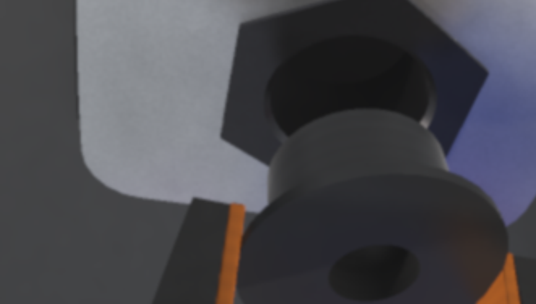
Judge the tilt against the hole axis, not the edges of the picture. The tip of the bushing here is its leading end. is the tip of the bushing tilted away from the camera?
yes
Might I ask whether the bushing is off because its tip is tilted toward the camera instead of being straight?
No
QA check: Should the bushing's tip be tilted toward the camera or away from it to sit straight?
The tip should be tilted 3.0° toward the camera.
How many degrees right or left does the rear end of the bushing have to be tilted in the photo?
3.9° left.
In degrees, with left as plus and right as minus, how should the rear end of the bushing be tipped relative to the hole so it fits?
+3.9°
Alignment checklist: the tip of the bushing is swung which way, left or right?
left
